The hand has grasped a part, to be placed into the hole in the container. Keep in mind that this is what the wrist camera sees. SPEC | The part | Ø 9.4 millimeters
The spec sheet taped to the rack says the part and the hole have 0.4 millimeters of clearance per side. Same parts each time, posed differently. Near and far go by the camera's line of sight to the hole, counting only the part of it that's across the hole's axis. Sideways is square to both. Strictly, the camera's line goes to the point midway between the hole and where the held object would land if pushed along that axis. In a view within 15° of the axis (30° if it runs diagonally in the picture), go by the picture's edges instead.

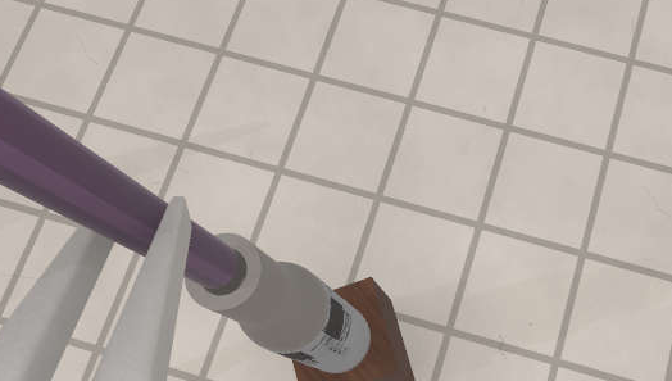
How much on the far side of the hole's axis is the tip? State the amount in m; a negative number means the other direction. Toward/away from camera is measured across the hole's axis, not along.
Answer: -0.0001

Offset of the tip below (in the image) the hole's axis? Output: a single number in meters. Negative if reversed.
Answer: -0.0002

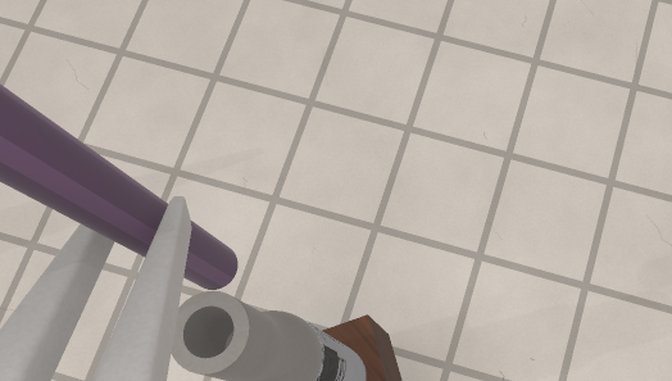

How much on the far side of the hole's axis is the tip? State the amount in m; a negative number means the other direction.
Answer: 0.0055

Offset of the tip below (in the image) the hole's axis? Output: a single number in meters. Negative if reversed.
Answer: -0.0116

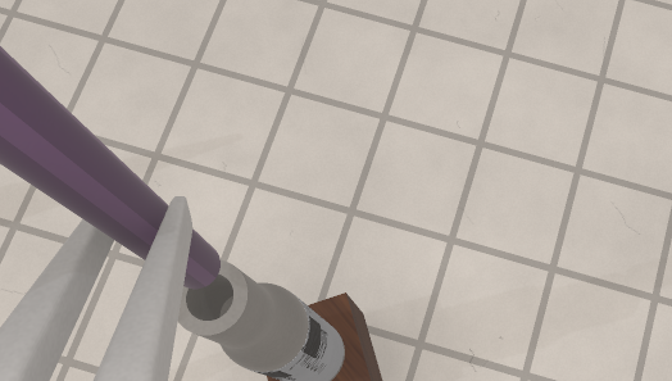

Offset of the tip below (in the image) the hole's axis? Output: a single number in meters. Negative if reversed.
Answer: -0.0039

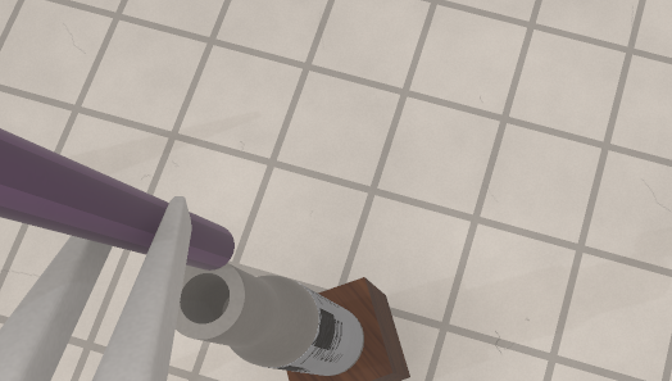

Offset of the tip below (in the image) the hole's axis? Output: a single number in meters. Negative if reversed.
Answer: -0.0096

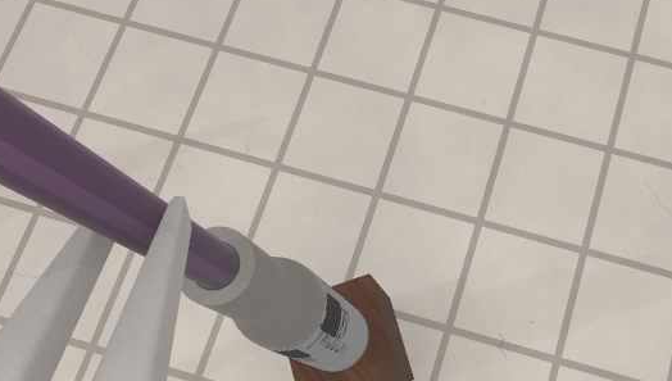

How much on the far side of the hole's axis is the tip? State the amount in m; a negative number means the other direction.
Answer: 0.0000

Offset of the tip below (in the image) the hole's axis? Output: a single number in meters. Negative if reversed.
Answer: 0.0000

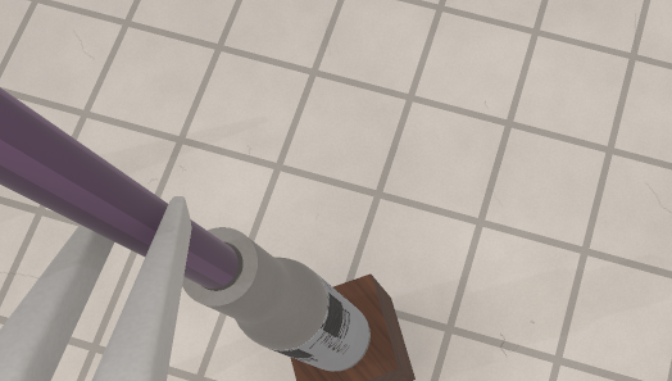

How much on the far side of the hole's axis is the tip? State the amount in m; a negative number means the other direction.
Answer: 0.0002

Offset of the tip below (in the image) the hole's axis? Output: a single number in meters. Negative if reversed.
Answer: 0.0002

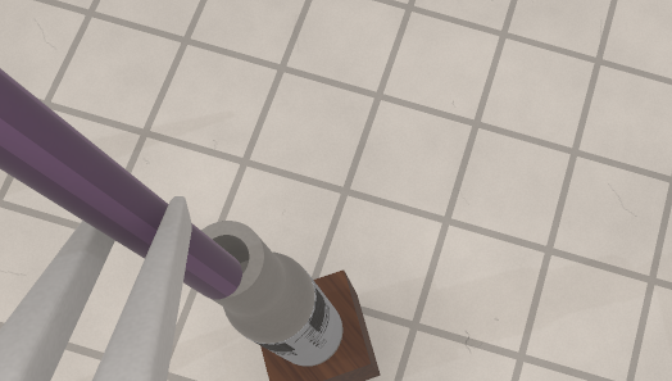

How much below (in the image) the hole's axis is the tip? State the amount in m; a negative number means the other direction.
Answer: 0.0042

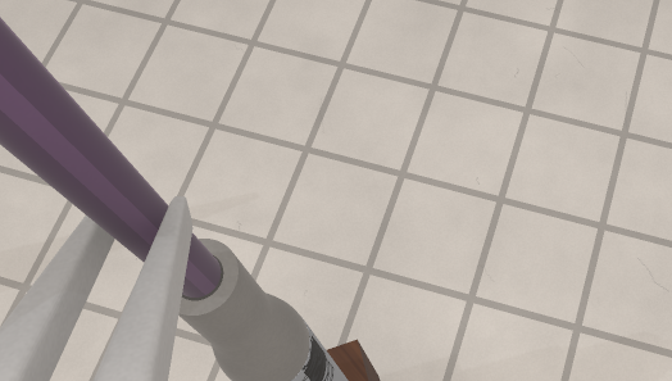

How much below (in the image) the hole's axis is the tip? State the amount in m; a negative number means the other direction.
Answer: 0.0000

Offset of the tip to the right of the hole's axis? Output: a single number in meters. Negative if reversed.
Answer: 0.0001
